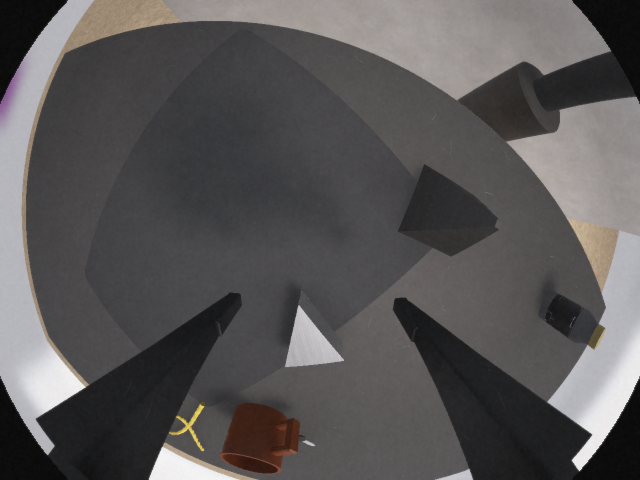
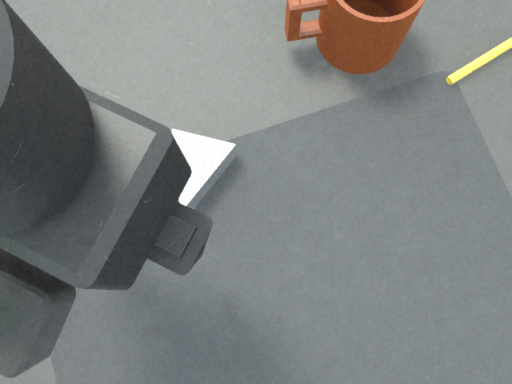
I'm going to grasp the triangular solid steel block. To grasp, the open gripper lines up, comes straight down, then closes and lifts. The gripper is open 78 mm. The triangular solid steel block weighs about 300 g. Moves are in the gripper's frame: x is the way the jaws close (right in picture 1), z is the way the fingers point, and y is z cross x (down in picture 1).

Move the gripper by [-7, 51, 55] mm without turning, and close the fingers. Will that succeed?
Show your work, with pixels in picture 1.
Open fingertips: [262, 322] and [355, 326]
Their height above the table: 10 mm
Way in: clear.
The fingers overlap it by 16 mm from their tips.
Width at the pads: 27 mm
Once gripped, the pads press on it about 25° from head-on.
Weight: about 300 g
Center of mass: [310, 337], 10 mm horizontally from the middle of where it's gripped
The pads can hold that.
Answer: Yes.
